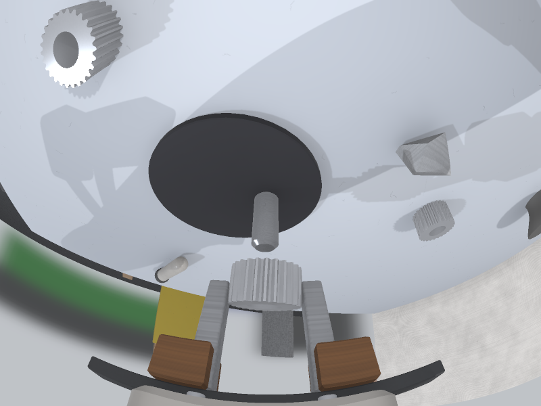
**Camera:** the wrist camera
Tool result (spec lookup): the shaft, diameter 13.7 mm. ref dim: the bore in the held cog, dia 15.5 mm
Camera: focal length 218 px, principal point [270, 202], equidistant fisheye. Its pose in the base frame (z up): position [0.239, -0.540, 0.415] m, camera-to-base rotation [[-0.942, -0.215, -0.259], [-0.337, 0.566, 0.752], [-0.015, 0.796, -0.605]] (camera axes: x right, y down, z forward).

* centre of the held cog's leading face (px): [266, 269]
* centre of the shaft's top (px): [264, 248]
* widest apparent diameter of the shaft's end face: 19 px
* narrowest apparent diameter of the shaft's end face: 8 px
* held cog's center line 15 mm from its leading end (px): [264, 300]
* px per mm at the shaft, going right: 2.0
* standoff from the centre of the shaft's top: 11.0 mm
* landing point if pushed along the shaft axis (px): [267, 249]
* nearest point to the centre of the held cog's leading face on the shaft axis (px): [264, 268]
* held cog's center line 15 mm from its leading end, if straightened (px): [265, 300]
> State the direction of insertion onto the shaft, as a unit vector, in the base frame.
[0.00, 0.00, -1.00]
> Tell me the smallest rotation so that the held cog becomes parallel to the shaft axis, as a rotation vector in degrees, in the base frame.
[3, -1, 0]
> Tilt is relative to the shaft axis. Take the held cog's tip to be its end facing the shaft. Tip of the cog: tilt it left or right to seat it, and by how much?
Left by 2°
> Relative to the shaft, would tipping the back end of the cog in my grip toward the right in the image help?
Yes
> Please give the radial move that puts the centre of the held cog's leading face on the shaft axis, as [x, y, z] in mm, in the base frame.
[1.5, -0.7, 0.0]
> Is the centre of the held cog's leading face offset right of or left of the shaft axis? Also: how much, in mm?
right, 1.2 mm
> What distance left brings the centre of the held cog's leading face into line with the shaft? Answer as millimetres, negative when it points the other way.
1.2
